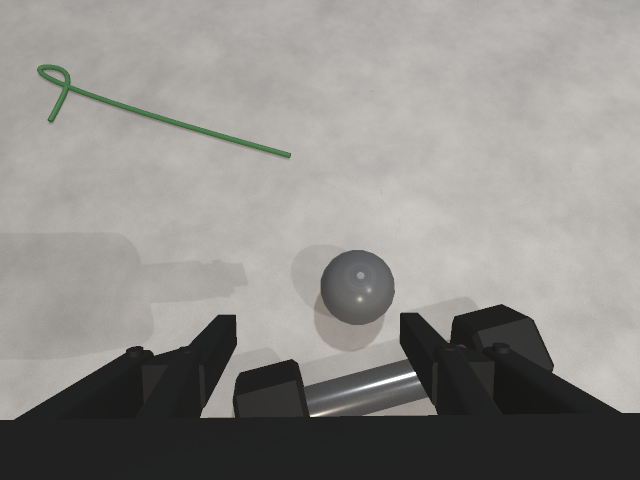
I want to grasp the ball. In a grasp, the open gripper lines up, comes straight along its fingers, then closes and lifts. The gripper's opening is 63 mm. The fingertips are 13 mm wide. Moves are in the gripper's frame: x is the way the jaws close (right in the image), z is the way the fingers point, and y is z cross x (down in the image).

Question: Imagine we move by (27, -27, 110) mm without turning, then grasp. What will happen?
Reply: The fingers miss it, and close on air.

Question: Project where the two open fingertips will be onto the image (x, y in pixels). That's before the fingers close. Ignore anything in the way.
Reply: (310, 230) and (409, 229)

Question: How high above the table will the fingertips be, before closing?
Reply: 46 mm
